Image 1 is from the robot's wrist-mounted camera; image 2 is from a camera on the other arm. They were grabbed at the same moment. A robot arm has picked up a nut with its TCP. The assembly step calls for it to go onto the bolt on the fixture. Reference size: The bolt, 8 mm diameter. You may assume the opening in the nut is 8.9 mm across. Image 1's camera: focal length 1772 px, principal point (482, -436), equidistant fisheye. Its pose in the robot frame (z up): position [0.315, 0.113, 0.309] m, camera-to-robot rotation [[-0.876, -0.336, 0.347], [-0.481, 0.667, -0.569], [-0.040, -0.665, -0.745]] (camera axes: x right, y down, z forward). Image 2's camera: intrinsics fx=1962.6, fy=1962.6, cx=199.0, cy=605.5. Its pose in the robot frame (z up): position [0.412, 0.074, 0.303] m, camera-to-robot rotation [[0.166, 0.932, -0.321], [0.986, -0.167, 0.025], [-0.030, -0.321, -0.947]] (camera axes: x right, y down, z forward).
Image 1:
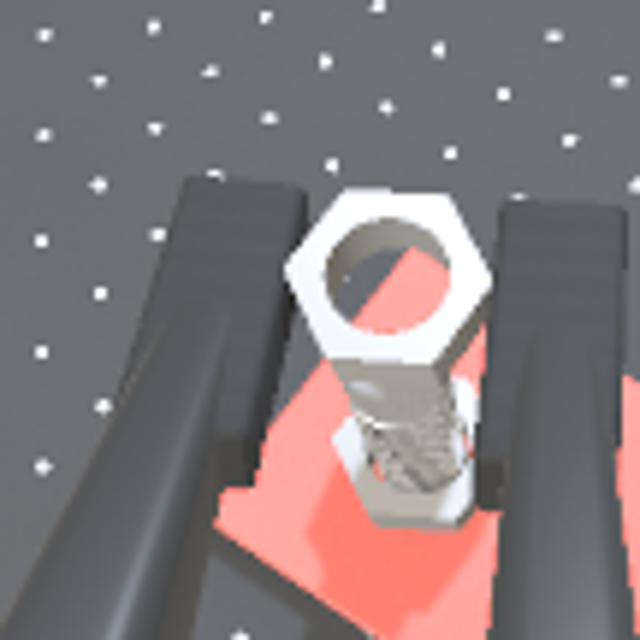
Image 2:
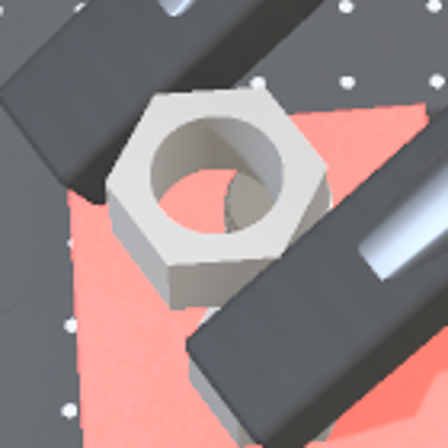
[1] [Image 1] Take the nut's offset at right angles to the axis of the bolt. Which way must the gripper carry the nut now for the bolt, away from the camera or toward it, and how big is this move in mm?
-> Toward the camera, 5.1 mm.

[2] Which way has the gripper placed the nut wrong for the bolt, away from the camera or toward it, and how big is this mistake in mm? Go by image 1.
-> Away from the camera, 5.1 mm.

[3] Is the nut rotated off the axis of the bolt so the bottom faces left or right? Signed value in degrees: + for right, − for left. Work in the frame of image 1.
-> 1

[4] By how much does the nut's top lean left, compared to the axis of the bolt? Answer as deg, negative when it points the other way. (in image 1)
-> 1

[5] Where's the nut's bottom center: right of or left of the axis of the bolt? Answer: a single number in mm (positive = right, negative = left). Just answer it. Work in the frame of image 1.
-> 1.7

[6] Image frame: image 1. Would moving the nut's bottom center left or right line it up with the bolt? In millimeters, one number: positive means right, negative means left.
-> -1.7
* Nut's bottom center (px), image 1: (397, 303)
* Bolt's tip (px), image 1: (396, 379)
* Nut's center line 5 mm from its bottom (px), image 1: (389, 283)
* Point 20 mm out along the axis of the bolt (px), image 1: (369, 298)
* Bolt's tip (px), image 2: (278, 199)
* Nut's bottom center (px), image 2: (217, 225)
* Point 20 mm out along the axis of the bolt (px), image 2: (281, 30)
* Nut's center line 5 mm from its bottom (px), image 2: (217, 188)
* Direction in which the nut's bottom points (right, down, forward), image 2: [0.02, 0.31, 0.95]
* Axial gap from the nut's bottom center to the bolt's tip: 2.1 mm
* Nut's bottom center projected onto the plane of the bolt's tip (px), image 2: (218, 240)
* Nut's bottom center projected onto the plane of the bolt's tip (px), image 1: (399, 311)
